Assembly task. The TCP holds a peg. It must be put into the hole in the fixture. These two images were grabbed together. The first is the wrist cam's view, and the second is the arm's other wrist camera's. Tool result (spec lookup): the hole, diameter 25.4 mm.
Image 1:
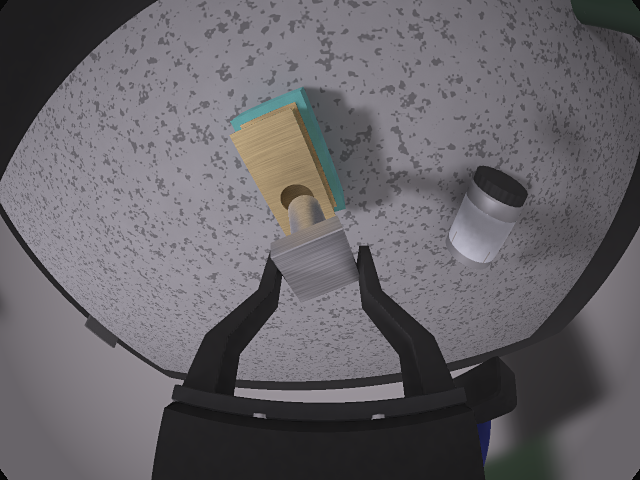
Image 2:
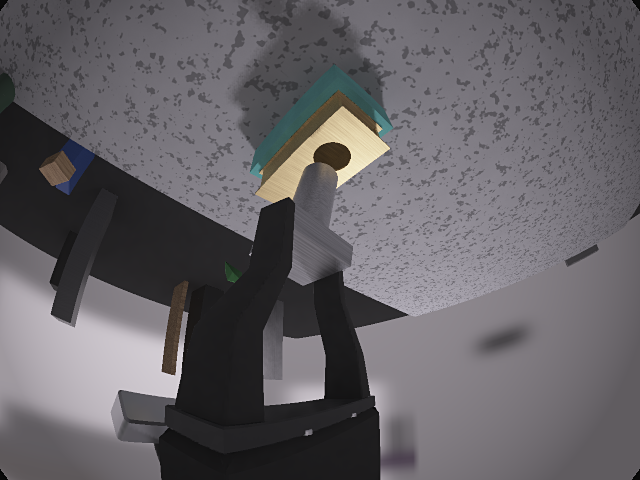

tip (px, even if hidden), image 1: (304, 208)
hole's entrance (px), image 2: (332, 157)
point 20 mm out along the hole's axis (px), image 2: (334, 177)
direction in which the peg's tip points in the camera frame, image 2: [0.17, -0.78, 0.61]
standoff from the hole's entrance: 0.021 m
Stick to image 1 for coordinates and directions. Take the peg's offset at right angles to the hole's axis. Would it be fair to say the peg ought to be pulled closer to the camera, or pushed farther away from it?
pushed
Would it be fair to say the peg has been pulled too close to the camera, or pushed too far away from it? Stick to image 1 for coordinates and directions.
pulled
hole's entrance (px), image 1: (297, 199)
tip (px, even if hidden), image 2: (320, 175)
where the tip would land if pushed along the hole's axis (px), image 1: (305, 192)
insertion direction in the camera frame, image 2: [-0.03, -0.84, 0.54]
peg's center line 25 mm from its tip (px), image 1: (309, 228)
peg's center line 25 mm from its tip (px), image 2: (312, 203)
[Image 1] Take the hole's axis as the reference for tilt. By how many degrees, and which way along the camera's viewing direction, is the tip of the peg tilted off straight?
9° away from the camera
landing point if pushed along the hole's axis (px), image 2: (319, 154)
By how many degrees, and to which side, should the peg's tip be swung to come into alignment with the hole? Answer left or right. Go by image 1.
9 degrees, right
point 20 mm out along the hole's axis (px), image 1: (294, 214)
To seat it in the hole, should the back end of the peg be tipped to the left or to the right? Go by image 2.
right
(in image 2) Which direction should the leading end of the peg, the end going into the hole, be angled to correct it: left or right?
left
